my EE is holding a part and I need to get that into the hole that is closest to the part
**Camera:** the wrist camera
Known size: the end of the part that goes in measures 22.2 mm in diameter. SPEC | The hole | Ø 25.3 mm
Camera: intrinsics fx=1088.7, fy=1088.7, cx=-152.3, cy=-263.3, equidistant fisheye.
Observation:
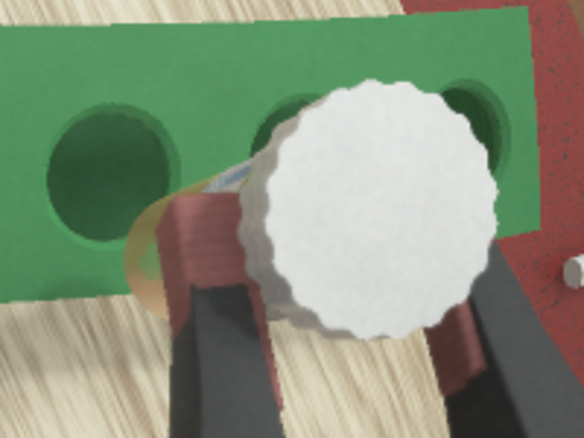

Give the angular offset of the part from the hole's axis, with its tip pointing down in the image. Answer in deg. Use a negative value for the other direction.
+7.0

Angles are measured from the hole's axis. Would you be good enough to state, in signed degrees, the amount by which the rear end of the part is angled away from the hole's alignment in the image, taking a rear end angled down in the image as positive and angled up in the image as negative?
-7.0°

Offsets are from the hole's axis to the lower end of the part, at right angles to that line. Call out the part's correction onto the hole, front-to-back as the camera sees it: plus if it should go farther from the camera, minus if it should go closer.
-4.5 mm

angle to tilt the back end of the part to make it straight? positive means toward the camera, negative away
-10.0°

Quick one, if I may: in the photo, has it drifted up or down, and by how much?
Down, 13.0 mm

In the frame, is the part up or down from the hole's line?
It's down from the line in the frame.

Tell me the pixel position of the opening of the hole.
x=113, y=177

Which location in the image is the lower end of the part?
x=186, y=257

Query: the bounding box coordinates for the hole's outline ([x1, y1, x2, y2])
[50, 111, 173, 242]

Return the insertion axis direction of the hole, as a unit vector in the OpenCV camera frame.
[-0.14, 0.36, 0.92]

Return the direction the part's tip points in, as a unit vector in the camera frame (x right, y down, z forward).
[0.01, 0.50, 0.86]

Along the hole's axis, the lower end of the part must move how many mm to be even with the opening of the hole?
27.0 mm
